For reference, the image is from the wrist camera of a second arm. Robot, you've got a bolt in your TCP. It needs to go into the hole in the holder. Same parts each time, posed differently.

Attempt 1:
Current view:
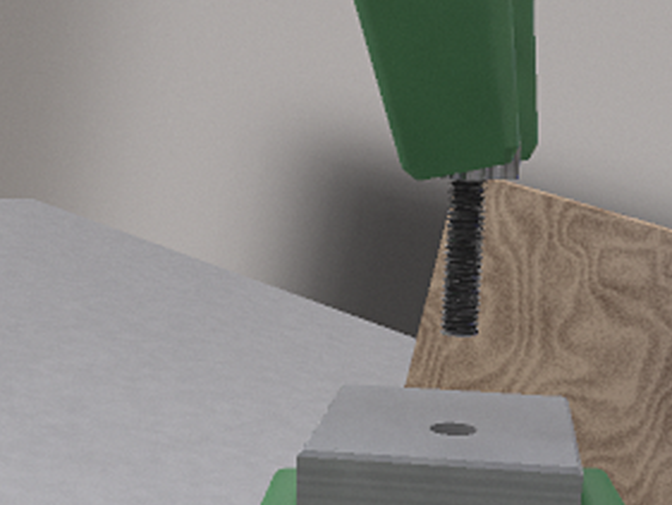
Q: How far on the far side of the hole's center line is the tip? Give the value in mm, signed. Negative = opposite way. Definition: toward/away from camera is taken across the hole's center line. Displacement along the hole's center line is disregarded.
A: 0
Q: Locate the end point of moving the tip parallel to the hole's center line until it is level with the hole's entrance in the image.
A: [453, 429]
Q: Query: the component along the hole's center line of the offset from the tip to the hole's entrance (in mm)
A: 12 mm

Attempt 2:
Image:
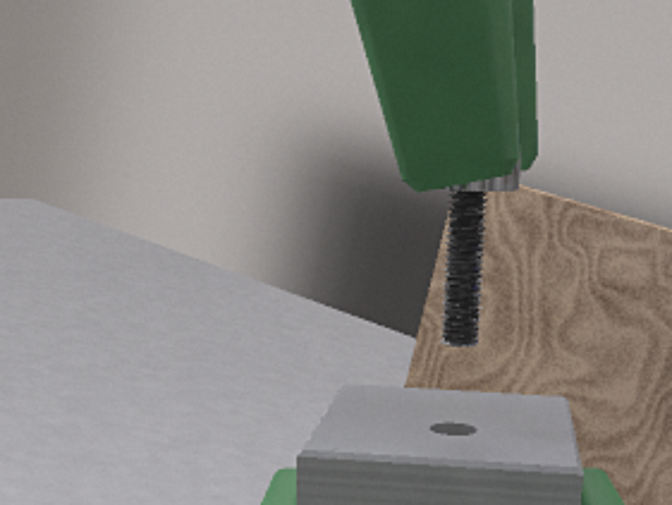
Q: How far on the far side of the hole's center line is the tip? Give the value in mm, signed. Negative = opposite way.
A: 0
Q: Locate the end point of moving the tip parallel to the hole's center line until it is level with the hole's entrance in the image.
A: [454, 429]
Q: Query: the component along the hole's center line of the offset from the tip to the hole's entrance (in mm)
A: 11 mm

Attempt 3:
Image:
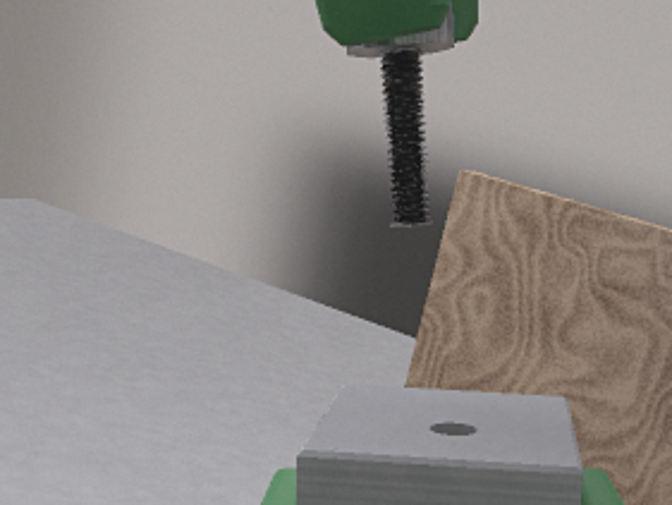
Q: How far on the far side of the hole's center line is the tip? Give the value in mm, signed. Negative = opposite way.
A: -6
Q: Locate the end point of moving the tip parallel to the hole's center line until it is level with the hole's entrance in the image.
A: [402, 440]
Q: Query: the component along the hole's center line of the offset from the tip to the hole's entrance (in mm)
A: 26 mm

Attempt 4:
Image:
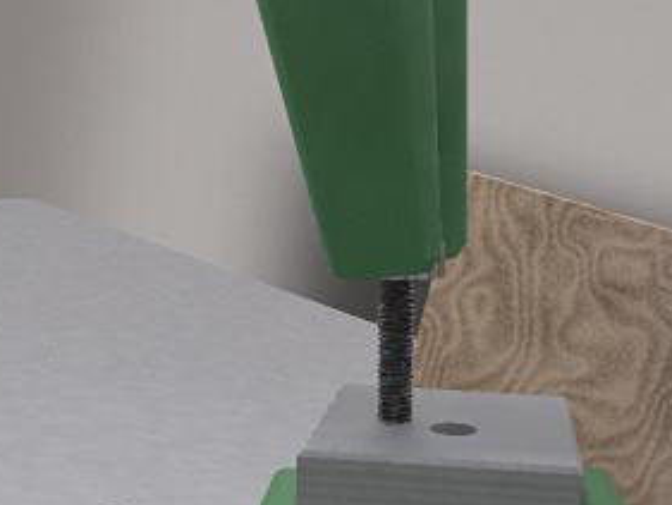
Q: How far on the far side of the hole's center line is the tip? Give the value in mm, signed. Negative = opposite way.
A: 2
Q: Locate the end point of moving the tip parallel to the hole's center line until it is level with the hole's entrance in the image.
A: [394, 422]
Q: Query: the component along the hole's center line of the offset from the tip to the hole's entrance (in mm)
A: 0 mm

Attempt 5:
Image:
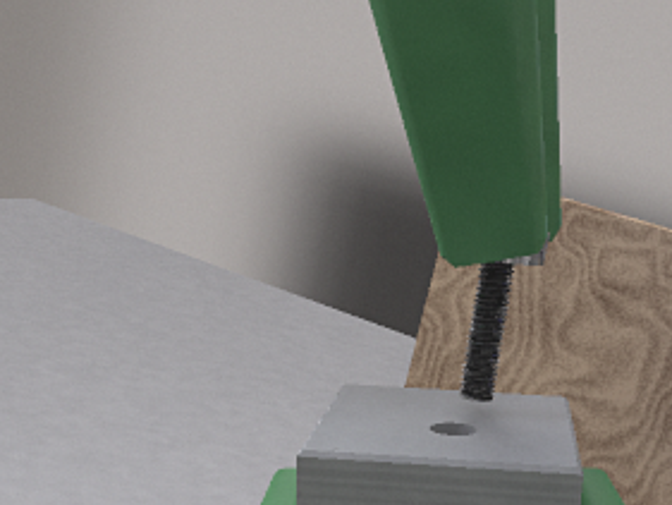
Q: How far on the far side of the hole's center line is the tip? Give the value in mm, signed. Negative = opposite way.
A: 10
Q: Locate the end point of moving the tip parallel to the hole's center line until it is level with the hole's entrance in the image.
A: [474, 412]
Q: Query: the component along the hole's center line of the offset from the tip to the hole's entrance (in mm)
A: 2 mm

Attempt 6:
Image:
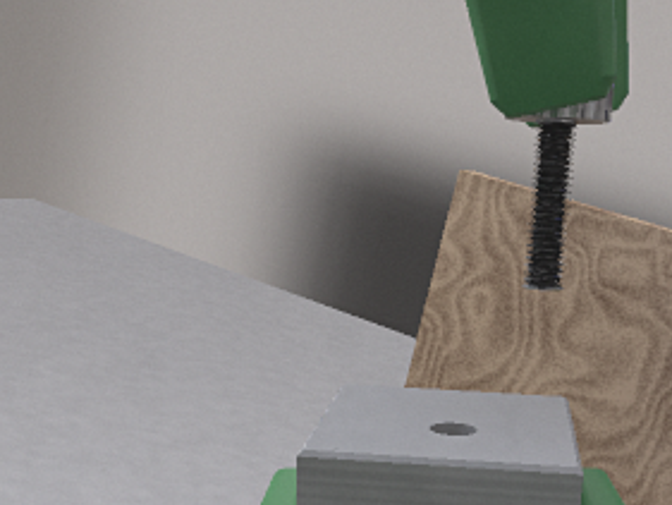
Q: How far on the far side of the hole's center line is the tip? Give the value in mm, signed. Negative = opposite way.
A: -4
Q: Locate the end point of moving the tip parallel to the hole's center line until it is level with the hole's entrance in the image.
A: [529, 443]
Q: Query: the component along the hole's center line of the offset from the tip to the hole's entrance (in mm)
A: 19 mm

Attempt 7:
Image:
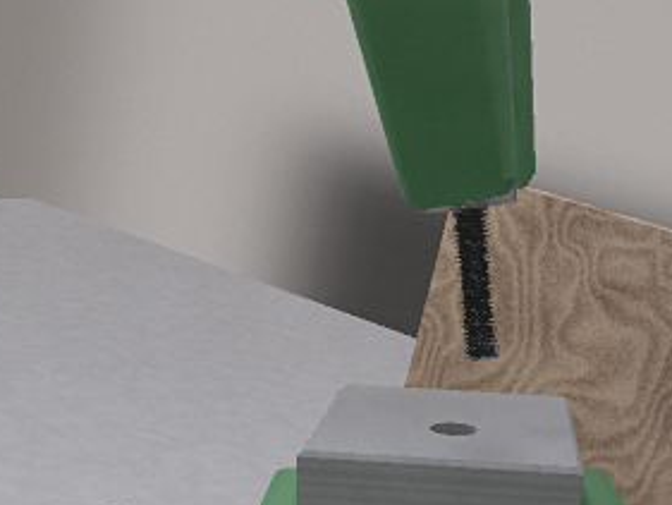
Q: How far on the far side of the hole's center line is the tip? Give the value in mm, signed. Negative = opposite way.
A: 1
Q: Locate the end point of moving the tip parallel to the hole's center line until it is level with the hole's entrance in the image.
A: [476, 428]
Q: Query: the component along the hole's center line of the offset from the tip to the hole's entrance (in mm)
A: 9 mm

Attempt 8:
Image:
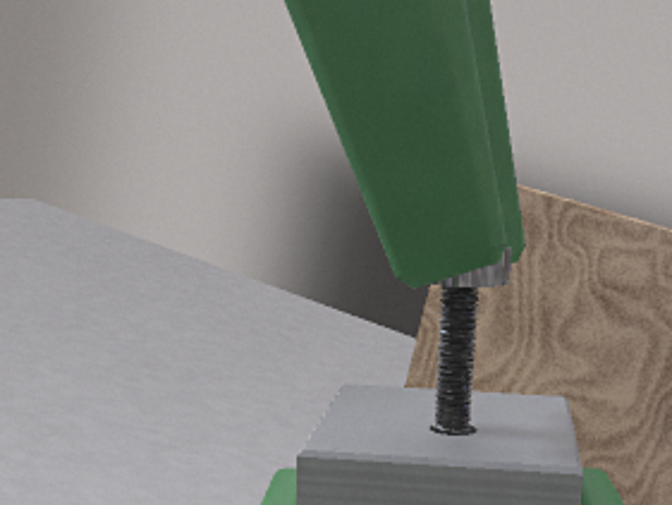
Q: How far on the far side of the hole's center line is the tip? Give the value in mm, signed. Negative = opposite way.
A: 0
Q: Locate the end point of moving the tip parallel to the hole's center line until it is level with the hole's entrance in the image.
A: [451, 428]
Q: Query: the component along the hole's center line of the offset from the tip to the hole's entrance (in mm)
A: 0 mm
